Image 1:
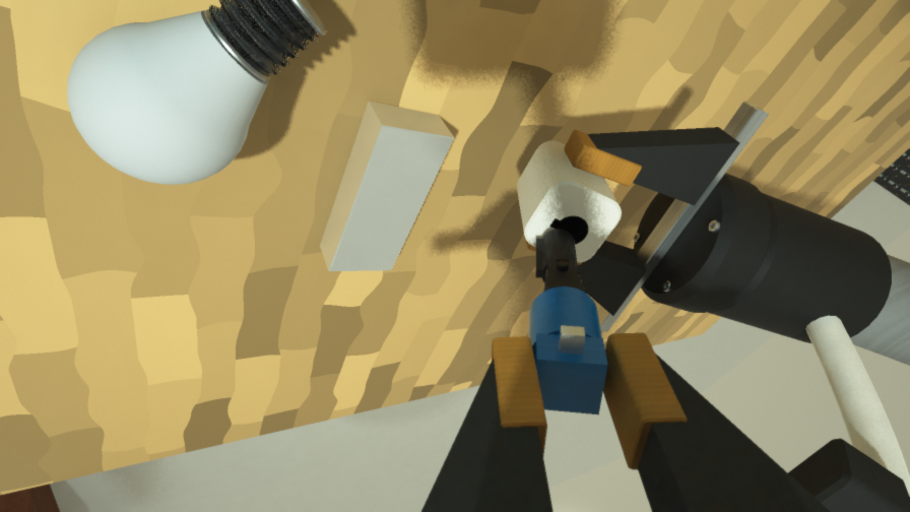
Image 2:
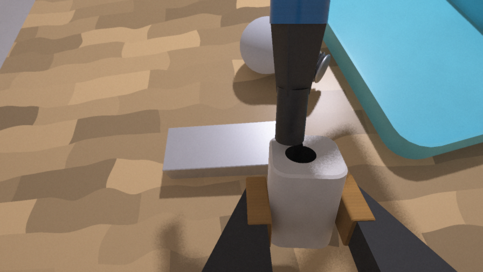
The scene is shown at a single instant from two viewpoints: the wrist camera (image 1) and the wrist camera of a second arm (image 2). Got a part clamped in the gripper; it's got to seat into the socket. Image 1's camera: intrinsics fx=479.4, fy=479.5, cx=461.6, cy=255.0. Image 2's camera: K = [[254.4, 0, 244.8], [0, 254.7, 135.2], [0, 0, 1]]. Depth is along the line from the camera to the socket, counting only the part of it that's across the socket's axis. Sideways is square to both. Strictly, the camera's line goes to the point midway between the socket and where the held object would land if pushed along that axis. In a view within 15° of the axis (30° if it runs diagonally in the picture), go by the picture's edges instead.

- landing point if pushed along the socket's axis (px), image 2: (288, 148)
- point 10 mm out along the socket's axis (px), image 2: (303, 134)
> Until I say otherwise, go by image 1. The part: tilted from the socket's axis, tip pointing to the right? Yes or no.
yes
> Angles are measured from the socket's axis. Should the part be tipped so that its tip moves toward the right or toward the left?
Its tip should move toward the left.
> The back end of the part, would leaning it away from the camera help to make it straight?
Yes
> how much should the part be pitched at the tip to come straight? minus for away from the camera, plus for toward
+5°
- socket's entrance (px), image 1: (571, 230)
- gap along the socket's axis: 4.7 mm
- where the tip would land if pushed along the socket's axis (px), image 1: (556, 236)
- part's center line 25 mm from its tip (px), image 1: (560, 276)
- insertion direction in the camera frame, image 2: [0.01, 0.85, 0.52]
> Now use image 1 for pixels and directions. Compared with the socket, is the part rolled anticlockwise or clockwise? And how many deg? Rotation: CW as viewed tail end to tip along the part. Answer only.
27 deg anticlockwise
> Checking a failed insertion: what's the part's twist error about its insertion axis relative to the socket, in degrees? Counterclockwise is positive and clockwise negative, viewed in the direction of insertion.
27°
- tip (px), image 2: (289, 139)
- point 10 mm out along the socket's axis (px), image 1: (575, 243)
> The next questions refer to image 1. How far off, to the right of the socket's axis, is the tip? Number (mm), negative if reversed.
-6.4
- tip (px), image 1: (557, 242)
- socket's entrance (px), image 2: (300, 153)
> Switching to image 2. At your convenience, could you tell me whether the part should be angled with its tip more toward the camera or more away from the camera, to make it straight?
Away
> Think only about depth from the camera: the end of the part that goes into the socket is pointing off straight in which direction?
Toward the camera
